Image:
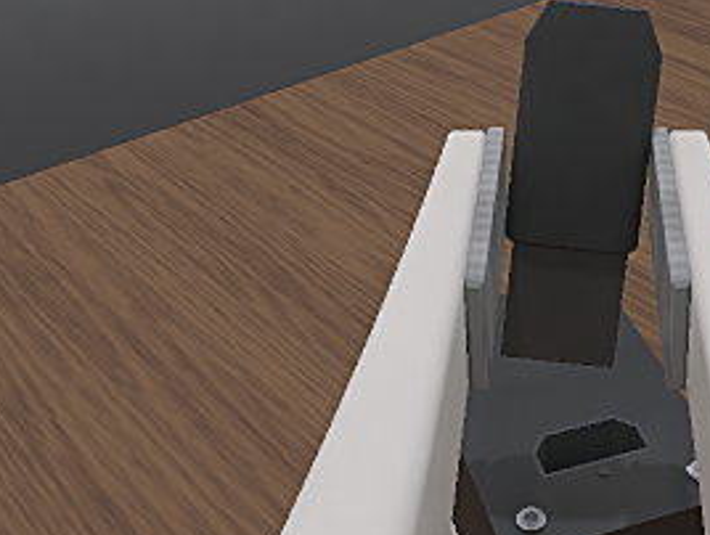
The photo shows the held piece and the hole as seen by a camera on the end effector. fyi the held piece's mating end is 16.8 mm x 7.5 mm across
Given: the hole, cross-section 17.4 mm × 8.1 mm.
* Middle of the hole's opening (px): (588, 443)
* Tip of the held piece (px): (556, 353)
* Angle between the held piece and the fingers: 106°
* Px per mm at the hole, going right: 6.2
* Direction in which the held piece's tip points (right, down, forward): [-0.12, 0.98, 0.17]
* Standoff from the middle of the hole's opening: 20.3 mm
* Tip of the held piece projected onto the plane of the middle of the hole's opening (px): (556, 455)
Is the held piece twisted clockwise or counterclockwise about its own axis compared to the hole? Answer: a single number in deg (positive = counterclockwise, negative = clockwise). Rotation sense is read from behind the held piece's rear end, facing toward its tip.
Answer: -21
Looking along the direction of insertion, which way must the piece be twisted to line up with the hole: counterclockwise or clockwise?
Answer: counterclockwise
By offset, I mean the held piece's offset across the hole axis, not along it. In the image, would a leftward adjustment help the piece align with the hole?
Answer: No
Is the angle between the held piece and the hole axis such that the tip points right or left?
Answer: Left
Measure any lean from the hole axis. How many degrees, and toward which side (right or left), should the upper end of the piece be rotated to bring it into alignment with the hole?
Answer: 6° to the left
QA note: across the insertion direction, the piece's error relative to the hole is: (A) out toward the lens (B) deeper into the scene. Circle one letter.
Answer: A
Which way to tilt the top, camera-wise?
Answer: Toward the camera.
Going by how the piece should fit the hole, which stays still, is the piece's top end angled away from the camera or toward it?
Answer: The top end is angled 18 degrees away from the camera.
